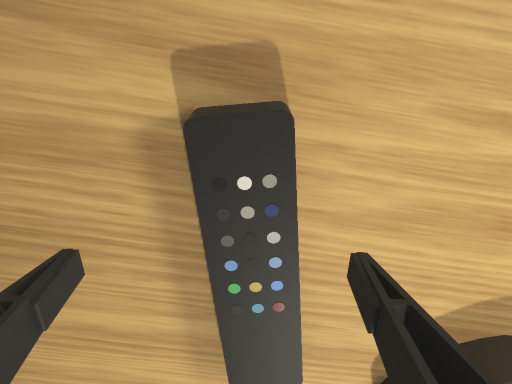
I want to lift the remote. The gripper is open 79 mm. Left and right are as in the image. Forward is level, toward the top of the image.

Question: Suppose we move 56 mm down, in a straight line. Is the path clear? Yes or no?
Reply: Yes

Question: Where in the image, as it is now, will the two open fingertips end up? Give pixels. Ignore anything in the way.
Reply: [140, 183] and [316, 186]

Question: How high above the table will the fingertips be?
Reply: 29 mm
